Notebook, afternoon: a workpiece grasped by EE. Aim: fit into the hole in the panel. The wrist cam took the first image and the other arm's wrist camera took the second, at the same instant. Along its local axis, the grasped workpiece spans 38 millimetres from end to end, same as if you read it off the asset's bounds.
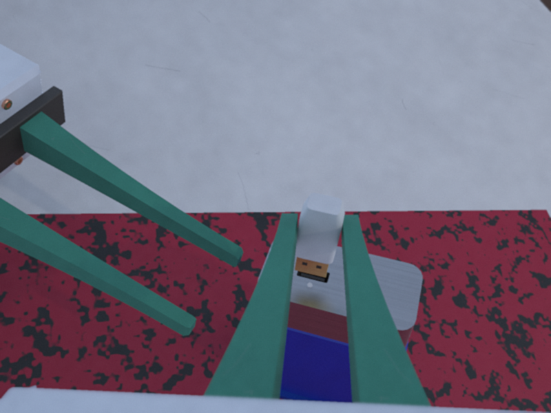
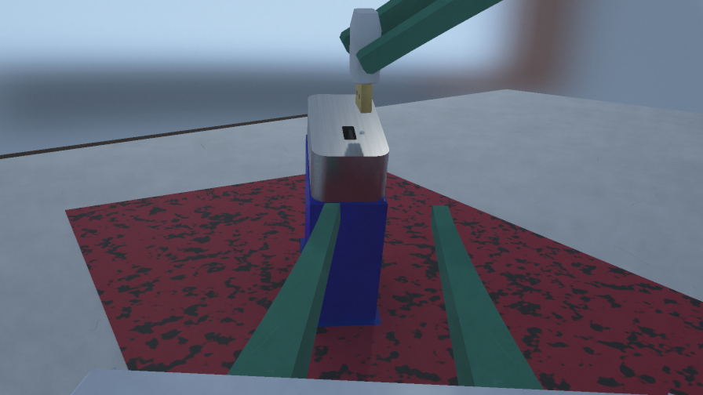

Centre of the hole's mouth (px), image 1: [313, 274]
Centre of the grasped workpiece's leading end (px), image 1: [311, 269]
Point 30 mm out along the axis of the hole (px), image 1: [316, 227]
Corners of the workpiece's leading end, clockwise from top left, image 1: [296, 260], [327, 268], [325, 277], [294, 270]
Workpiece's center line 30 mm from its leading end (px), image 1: [321, 218]
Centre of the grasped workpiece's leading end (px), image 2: [363, 108]
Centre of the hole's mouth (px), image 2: [349, 132]
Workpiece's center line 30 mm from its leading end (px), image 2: [365, 32]
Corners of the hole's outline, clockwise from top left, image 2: [341, 126], [353, 126], [356, 139], [344, 139]
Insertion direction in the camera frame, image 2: [-0.05, 0.84, 0.54]
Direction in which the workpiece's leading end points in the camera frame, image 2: [-0.01, 0.88, 0.48]
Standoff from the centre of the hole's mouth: 11 mm
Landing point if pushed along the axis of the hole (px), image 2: [361, 132]
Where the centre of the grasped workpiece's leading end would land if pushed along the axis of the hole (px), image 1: [309, 285]

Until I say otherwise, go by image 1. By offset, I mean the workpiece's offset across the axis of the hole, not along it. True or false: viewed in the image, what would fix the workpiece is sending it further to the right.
True

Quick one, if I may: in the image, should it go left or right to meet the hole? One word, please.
right

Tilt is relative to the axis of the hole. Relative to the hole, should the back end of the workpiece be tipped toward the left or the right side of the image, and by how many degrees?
Toward the left side, 4 degrees

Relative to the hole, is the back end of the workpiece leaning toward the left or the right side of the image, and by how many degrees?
Toward the right side, 4 degrees

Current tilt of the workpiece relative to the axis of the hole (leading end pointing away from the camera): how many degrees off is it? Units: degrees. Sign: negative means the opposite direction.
-1

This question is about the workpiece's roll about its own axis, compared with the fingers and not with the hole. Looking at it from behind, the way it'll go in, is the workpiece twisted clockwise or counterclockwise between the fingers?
clockwise

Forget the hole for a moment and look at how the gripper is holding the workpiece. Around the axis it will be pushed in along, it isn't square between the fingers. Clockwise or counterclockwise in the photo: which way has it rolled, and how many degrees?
clockwise, 9 degrees

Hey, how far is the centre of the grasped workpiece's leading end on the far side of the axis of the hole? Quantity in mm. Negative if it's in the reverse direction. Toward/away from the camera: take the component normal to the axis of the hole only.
-5

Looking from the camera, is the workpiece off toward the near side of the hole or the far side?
Near side

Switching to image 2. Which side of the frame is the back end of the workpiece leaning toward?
Left

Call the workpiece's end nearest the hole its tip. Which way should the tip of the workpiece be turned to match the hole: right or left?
Left
